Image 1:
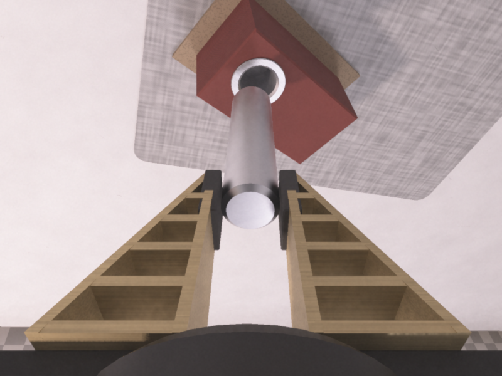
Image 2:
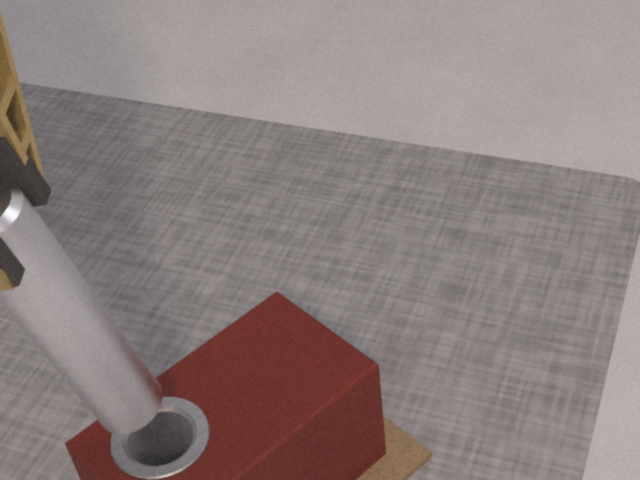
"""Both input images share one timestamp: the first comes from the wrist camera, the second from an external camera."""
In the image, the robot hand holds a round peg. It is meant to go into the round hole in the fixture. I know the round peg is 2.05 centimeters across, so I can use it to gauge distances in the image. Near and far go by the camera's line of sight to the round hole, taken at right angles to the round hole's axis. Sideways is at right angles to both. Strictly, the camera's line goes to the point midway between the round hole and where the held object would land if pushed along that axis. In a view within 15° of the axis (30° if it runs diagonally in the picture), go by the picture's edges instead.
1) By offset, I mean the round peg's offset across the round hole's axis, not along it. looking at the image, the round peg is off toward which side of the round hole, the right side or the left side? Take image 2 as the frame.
the left side
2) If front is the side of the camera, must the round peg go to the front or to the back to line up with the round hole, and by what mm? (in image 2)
To the back, 4.7 mm.
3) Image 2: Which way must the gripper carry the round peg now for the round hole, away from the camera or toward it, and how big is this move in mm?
Away from the camera, 4.7 mm.
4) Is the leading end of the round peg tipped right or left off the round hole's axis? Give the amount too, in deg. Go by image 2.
12° right
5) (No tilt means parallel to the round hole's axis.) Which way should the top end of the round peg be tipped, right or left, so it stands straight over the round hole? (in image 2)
It should be tipped right.
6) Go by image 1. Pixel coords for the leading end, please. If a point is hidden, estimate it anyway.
(251, 103)
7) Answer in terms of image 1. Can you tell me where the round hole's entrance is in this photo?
(258, 84)
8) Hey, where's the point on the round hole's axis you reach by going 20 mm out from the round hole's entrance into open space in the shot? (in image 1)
(262, 104)
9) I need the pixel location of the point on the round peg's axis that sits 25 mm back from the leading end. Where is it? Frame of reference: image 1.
(251, 124)
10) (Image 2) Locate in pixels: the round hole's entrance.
(159, 435)
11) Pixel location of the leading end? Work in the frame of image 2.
(133, 407)
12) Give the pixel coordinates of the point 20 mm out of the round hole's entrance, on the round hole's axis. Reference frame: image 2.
(146, 395)
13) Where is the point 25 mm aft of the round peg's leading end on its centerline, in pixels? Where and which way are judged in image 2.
(97, 360)
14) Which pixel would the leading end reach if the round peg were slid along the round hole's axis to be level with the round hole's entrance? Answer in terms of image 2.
(148, 451)
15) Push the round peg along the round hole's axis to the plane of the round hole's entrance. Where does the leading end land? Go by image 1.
(247, 81)
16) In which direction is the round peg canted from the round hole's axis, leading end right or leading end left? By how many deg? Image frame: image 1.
4° right
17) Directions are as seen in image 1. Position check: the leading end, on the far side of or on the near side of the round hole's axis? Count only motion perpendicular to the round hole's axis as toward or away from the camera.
near side
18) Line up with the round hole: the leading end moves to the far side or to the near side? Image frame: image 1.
far side
